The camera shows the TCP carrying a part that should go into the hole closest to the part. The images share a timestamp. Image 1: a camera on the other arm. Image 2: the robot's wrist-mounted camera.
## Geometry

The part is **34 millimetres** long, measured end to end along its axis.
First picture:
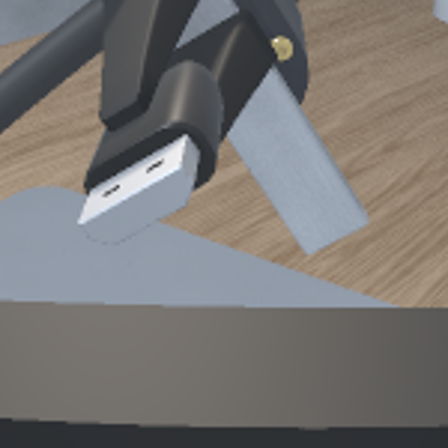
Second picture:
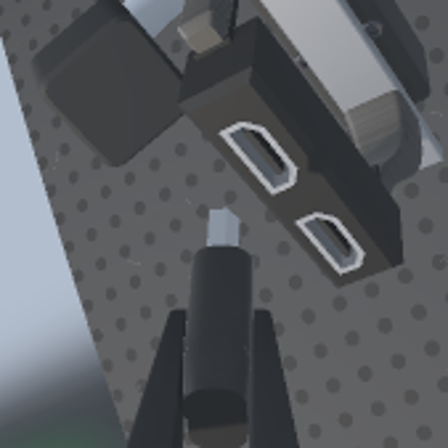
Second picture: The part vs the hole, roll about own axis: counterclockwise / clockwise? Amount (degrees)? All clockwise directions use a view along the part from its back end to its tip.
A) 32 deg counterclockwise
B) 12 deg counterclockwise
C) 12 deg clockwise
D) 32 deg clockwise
D
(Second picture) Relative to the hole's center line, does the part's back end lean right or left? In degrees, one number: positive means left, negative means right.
-2
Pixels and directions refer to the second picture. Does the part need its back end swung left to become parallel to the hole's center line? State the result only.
Yes
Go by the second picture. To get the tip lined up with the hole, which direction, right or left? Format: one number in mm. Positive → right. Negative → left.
4.8
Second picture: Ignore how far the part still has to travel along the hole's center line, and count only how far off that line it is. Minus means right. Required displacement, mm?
-4.8 mm
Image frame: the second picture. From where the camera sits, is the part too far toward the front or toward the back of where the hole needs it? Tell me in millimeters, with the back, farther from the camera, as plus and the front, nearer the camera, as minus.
+2.2 mm
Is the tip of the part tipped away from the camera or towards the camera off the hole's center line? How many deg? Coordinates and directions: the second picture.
1 deg away
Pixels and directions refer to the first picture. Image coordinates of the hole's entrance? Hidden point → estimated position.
x=133, y=353
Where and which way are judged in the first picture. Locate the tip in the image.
x=139, y=211
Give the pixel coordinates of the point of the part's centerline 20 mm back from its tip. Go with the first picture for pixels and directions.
x=158, y=140
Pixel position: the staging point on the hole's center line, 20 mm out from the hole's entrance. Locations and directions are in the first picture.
x=152, y=244
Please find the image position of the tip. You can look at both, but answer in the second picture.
x=226, y=239
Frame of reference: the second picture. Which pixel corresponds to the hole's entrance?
x=263, y=156
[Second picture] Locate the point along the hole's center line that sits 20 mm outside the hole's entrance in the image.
x=256, y=238
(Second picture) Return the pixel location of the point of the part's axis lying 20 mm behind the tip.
x=221, y=337
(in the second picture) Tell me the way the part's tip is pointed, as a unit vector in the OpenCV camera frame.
[0.00, -0.77, 0.63]
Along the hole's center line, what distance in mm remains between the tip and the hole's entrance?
18.7 mm
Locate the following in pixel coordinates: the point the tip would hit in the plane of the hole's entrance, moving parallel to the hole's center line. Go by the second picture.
x=235, y=163
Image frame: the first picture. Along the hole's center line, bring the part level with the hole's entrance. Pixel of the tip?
x=117, y=310
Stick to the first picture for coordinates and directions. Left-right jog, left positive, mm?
-2.3 mm
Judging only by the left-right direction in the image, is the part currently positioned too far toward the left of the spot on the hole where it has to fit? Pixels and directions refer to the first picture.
Yes
